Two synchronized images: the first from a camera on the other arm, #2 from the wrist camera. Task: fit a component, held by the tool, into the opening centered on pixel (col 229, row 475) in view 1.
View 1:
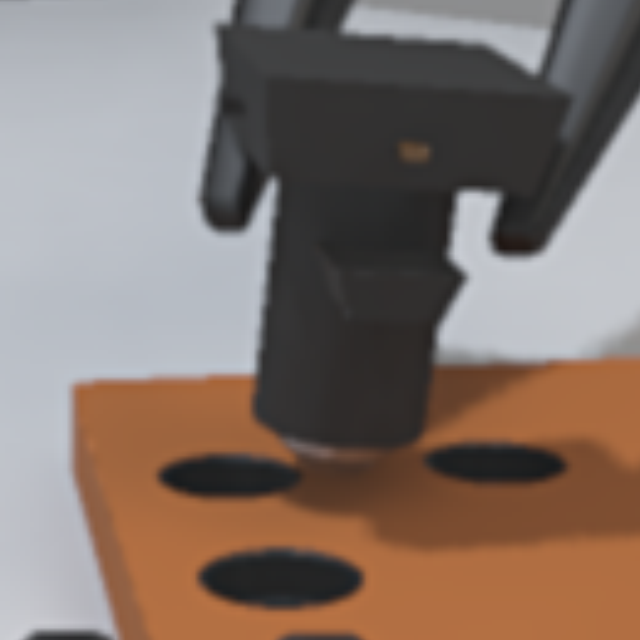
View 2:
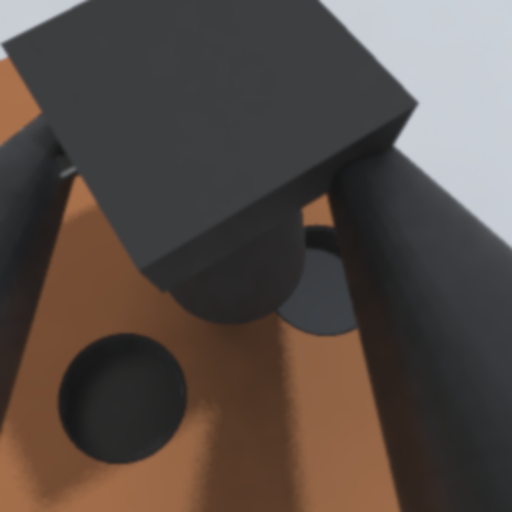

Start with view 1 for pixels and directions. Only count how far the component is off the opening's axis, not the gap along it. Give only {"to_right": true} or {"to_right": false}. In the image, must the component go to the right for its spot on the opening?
{"to_right": false}
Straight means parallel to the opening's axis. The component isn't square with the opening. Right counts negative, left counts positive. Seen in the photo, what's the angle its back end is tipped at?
-5.7°
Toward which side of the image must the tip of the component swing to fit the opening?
Right
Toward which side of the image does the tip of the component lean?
Left
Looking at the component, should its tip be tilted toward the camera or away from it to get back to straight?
toward
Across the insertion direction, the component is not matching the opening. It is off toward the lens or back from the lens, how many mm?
Toward the lens, 4.4 mm.
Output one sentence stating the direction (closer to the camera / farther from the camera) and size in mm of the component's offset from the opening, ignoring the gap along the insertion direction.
The component is 4.4 mm closer to the camera.
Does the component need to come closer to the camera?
No.
